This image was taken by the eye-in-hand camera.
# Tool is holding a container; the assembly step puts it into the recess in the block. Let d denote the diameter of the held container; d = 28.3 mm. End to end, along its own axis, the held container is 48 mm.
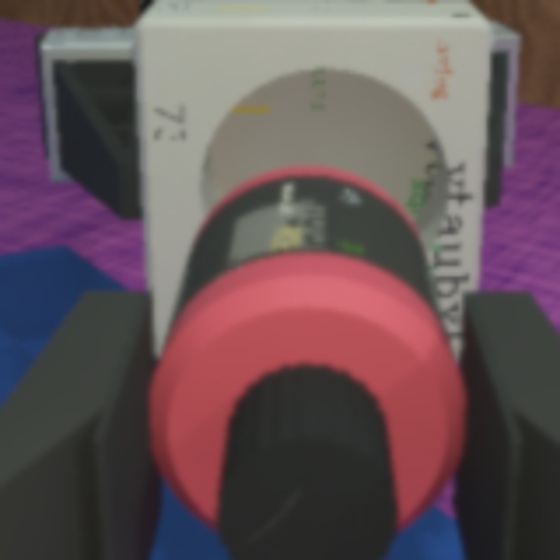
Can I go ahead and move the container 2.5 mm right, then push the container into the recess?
Yes. It's already straight, so go ahead.
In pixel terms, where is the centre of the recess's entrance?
[324, 191]
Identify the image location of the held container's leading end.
[307, 274]
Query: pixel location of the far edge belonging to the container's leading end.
[309, 366]
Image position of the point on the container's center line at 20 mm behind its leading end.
[307, 351]
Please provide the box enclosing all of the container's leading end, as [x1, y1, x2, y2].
[205, 178, 409, 365]
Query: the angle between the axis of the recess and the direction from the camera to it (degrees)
18°
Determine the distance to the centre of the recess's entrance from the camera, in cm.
15.2 cm
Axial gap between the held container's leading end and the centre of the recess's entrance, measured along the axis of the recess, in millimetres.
26.3 mm
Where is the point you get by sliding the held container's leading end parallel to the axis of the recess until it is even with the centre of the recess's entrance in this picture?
[307, 203]
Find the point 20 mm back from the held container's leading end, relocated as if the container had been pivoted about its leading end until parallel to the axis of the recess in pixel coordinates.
[307, 351]
